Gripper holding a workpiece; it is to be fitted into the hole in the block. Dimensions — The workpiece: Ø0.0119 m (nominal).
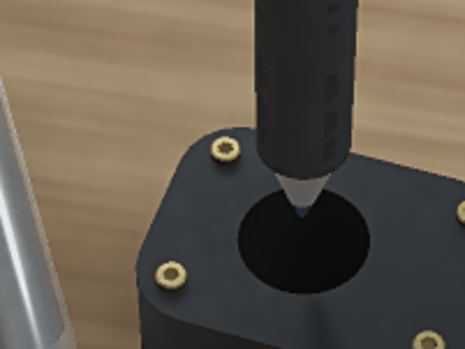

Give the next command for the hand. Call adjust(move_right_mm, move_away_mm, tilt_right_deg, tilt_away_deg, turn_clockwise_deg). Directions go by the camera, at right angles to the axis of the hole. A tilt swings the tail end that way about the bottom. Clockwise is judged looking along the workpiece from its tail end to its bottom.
adjust(0.3, -0.1, 0, 0, 0)

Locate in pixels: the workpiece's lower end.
[301, 213]

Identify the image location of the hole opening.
[303, 239]

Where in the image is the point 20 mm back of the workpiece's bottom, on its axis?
[304, 114]

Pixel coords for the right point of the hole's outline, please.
[370, 240]

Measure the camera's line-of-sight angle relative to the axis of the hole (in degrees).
36

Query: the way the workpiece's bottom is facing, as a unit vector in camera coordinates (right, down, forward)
[-0.01, 0.69, 0.73]

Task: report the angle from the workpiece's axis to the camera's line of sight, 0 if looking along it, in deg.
37

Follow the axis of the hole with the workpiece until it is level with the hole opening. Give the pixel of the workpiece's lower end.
[301, 238]

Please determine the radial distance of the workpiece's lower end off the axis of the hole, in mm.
0.3
